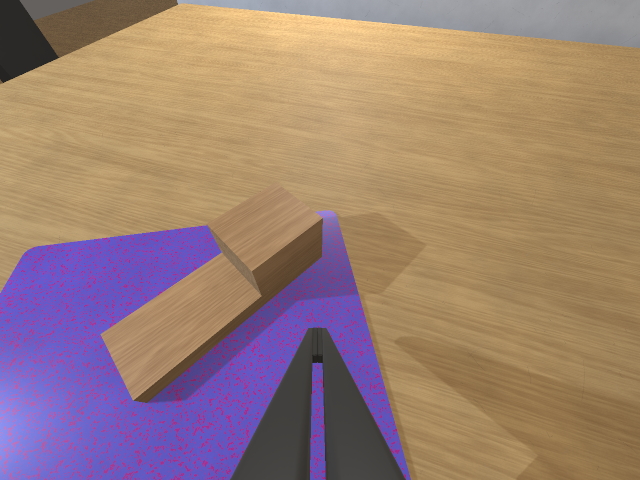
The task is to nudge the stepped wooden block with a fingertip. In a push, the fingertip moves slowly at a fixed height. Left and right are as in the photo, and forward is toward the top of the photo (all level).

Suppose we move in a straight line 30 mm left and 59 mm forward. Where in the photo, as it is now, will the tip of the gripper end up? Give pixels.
(275, 248)

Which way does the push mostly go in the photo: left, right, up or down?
up

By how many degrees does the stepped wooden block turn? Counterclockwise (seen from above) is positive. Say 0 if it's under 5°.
12
